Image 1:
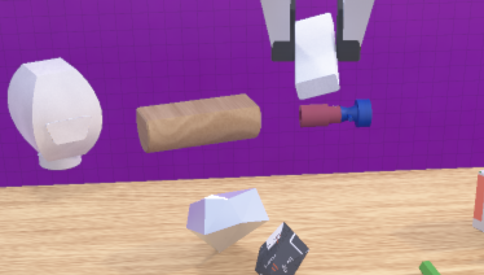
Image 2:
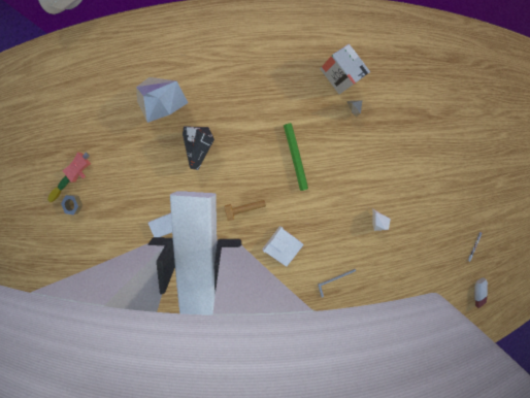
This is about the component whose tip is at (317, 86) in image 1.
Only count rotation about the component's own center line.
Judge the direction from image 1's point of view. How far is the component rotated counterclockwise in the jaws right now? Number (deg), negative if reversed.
15

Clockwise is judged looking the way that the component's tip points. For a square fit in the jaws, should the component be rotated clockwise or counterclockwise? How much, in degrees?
15° counterclockwise

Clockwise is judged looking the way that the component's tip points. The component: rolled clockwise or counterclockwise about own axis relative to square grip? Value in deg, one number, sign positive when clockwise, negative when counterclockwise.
15
